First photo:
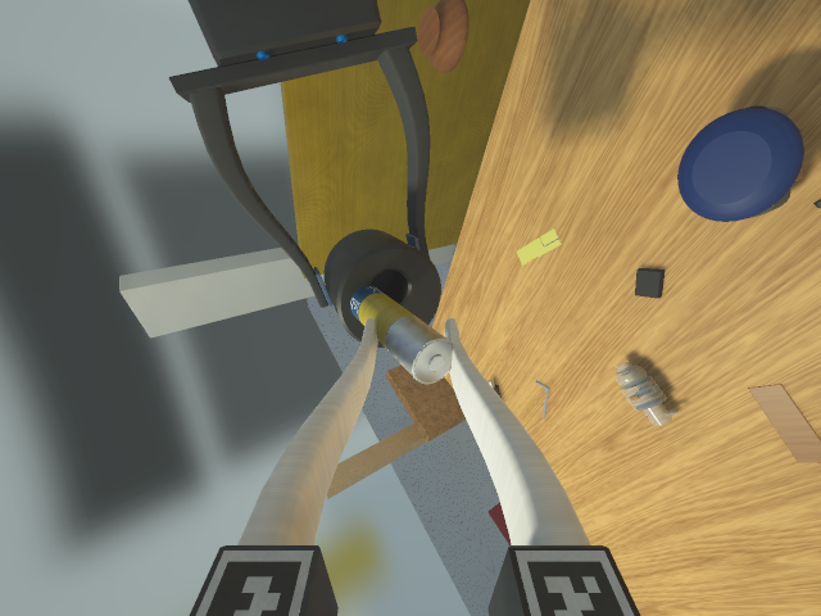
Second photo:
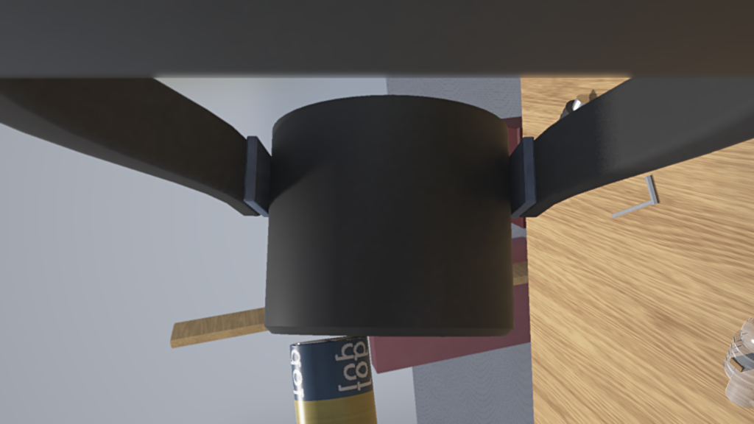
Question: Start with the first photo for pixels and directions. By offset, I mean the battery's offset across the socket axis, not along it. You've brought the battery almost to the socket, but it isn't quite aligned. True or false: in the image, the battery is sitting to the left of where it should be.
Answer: True

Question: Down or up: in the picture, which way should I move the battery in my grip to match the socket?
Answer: up

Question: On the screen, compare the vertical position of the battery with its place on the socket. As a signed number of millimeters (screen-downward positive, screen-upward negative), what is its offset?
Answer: +4 mm

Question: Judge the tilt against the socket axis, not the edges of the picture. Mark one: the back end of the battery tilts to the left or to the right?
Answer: right
